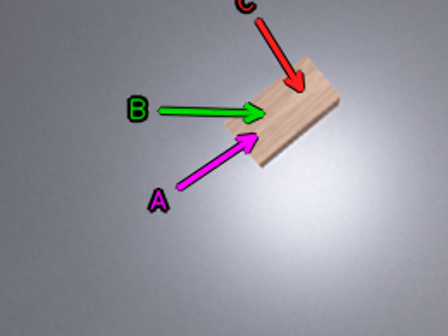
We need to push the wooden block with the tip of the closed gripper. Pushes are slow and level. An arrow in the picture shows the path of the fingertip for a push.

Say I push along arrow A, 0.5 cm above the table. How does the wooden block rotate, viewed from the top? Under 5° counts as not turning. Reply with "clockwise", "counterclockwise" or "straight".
straight
